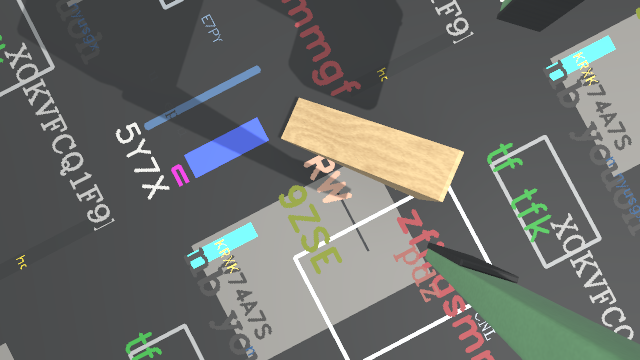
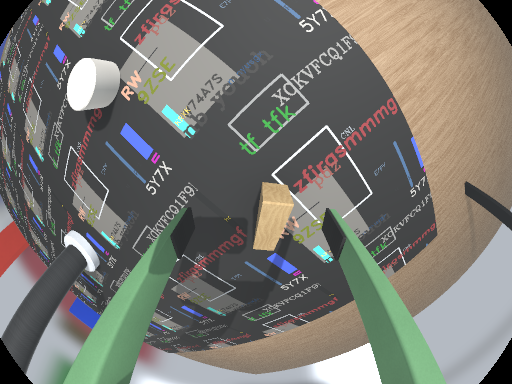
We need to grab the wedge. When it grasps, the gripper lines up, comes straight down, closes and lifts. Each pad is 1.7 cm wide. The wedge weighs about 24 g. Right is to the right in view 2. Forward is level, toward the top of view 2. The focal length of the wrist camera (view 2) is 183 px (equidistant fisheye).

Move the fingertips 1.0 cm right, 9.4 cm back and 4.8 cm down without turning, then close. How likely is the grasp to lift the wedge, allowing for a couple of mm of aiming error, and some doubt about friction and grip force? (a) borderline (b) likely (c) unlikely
c

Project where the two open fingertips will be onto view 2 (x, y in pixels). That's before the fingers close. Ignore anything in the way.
(229, 262) and (303, 261)

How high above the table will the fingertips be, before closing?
1.0 cm

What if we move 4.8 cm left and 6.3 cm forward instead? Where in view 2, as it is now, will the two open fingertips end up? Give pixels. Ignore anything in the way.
(118, 131) and (251, 118)

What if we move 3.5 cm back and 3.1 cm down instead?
(210, 231) and (306, 231)
